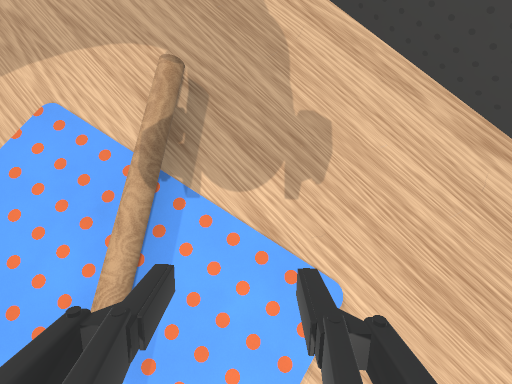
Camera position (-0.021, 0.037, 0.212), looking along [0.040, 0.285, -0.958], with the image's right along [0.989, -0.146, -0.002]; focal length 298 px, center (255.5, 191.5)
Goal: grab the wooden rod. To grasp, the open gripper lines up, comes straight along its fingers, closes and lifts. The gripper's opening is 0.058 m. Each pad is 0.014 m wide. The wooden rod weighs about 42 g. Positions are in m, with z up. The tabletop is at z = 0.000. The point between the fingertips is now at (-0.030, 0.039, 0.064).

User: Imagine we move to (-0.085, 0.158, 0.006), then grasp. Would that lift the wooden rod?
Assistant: Yes

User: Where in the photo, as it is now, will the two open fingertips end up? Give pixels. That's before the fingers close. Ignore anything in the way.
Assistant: (112, 130) and (187, 131)

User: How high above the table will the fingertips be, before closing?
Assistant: 0.006 m
